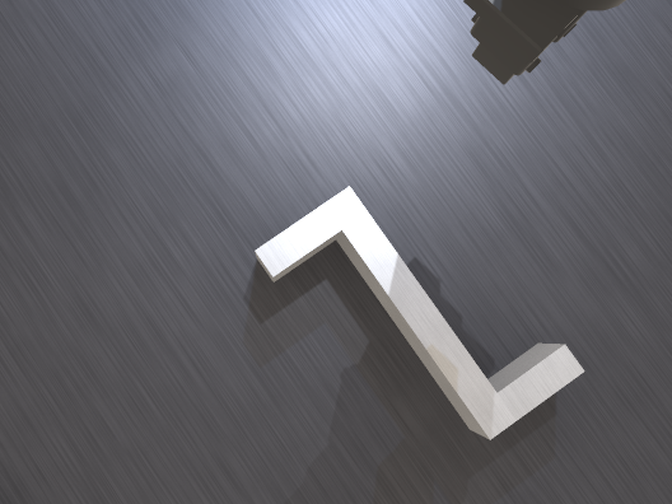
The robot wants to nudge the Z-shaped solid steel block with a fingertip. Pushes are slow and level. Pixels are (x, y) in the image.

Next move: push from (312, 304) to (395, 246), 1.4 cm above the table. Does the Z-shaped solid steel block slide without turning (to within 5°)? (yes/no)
no

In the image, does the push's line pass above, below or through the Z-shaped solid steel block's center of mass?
Above it

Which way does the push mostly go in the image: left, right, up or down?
right
